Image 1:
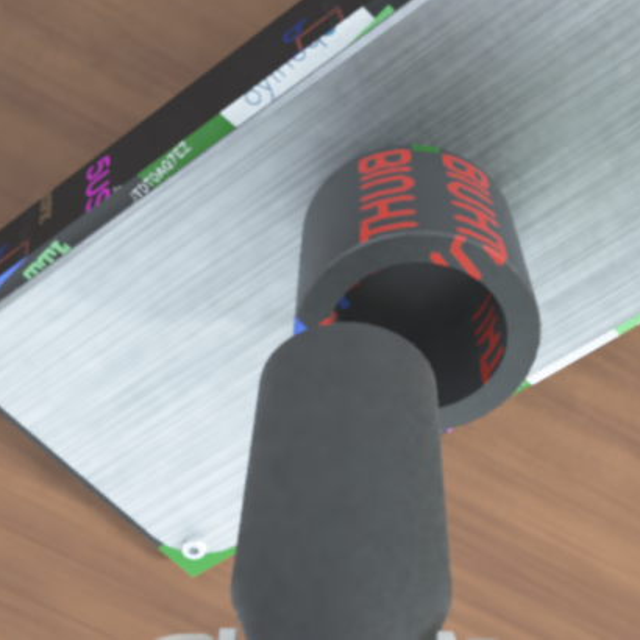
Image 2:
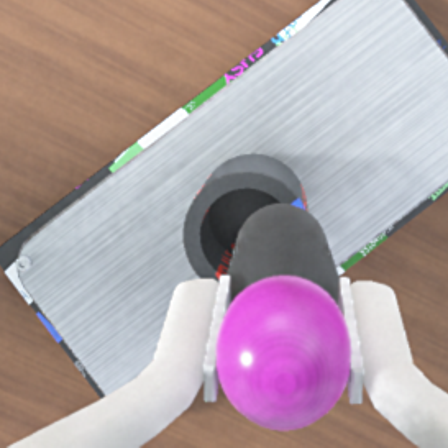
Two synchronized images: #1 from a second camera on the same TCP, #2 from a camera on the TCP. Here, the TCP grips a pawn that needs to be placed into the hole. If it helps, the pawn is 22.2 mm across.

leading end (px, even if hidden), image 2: (281, 249)
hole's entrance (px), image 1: (417, 339)
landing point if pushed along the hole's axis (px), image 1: (347, 338)
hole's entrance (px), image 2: (246, 235)
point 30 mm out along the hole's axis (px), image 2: (235, 281)
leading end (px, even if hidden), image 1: (347, 389)
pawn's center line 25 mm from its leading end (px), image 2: (282, 285)
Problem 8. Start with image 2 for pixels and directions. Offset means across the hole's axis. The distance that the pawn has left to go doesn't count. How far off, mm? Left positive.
-9.2 mm
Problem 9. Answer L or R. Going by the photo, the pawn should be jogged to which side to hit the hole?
L
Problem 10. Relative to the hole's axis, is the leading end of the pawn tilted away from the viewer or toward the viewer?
away
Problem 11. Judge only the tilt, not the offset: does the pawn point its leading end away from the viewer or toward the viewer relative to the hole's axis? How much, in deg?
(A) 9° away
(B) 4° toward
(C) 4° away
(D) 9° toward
C
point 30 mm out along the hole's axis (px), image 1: (432, 501)
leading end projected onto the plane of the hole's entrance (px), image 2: (282, 235)
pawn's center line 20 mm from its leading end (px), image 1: (343, 514)
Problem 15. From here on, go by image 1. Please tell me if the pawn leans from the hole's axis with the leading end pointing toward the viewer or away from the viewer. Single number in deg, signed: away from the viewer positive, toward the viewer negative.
-4
